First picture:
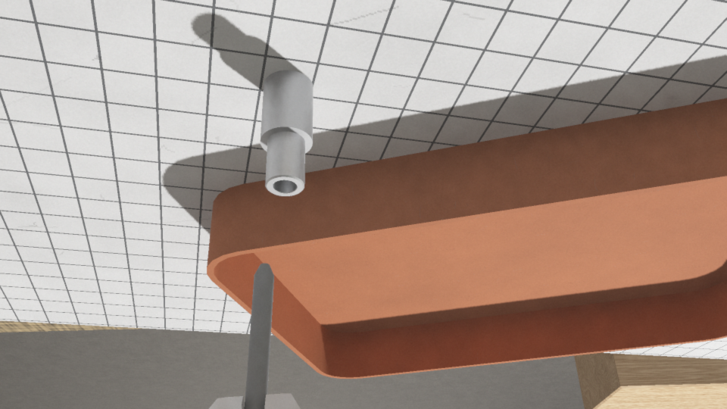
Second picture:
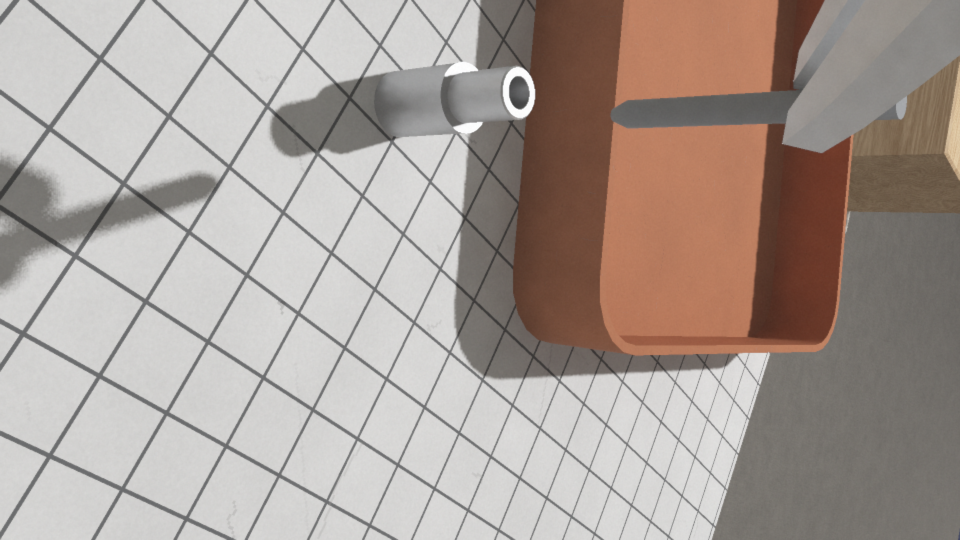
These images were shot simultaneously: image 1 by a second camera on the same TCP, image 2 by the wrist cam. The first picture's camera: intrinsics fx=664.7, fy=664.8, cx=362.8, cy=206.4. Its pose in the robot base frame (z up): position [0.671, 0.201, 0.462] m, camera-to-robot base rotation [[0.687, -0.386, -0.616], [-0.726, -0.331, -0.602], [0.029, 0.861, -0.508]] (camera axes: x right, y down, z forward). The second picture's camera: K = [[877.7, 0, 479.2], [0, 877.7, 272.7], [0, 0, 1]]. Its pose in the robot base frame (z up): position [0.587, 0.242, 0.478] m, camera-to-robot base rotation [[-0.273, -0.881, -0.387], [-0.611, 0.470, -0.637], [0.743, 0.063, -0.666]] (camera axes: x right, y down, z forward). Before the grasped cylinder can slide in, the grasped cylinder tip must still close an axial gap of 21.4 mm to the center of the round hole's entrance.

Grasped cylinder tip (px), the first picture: (264, 265)
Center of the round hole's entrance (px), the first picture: (284, 186)
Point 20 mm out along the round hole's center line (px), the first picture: (282, 254)
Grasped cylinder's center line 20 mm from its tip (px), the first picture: (259, 341)
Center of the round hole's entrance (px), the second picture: (519, 92)
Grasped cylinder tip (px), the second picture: (614, 115)
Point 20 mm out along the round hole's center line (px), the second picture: (605, 84)
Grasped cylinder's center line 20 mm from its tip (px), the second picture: (716, 110)
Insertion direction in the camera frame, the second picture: [-0.74, -0.06, 0.67]
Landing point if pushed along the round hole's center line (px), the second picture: (522, 121)
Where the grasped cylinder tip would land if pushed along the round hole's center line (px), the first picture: (268, 193)

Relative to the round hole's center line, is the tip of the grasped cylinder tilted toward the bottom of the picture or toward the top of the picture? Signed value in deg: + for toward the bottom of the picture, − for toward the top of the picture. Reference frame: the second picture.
-1

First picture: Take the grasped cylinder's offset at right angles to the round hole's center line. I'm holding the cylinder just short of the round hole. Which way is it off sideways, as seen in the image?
Left.

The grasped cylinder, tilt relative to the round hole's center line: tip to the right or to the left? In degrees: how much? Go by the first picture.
1° right
